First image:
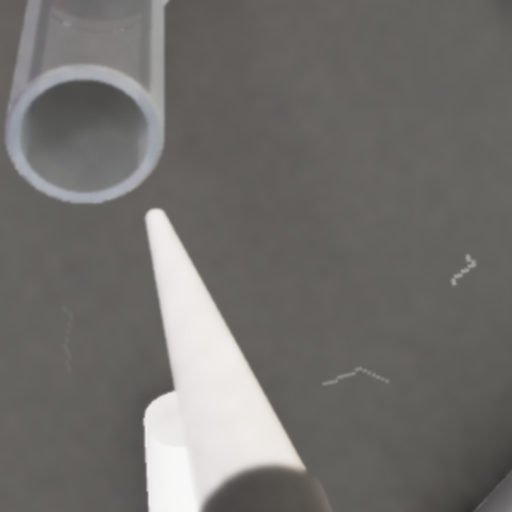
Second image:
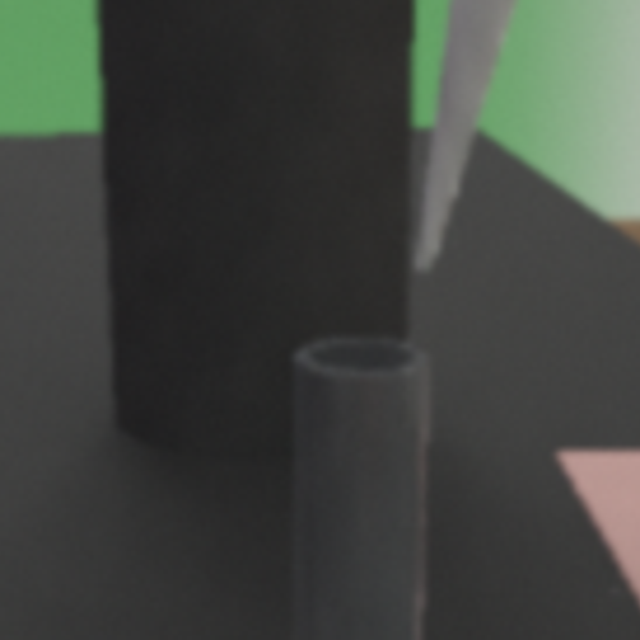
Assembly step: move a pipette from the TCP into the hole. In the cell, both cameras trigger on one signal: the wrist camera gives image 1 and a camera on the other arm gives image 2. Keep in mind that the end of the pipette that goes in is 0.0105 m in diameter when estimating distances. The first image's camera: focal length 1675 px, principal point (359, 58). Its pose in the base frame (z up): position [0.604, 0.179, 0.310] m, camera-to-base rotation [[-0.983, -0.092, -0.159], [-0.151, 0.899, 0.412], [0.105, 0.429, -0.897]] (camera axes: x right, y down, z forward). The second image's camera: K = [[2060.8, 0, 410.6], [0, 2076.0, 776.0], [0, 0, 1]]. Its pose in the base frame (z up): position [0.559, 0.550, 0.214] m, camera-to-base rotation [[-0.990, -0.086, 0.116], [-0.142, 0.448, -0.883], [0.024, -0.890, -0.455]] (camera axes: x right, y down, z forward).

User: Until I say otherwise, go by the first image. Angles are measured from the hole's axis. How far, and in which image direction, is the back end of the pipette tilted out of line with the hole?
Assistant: 11° to the right
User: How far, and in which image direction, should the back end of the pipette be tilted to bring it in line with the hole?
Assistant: 11° to the left
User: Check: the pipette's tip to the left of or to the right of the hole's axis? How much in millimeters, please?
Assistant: 8.4 mm right
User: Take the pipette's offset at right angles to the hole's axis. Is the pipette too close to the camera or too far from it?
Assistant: Too far
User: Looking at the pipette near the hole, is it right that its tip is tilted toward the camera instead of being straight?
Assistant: Yes
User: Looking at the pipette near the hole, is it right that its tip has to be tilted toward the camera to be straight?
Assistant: No
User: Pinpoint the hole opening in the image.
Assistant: (84, 136)
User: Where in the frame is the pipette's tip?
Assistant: (155, 217)
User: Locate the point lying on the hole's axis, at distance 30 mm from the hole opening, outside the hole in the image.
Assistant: (72, 277)
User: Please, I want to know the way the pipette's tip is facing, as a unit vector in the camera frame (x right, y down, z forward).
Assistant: [-0.29, -0.46, 0.84]
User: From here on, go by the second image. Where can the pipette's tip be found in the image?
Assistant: (423, 268)
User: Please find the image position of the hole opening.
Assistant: (362, 355)
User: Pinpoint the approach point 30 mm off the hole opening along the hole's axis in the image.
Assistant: (365, 130)
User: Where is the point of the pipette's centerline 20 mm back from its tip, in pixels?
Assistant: (456, 118)
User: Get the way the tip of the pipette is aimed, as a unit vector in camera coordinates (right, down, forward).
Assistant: [-0.21, 0.85, 0.49]
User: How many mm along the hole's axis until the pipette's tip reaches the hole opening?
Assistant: 13.0 mm
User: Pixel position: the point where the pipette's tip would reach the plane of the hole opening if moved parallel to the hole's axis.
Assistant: (420, 364)
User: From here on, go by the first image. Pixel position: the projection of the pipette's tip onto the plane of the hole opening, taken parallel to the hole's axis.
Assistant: (155, 160)
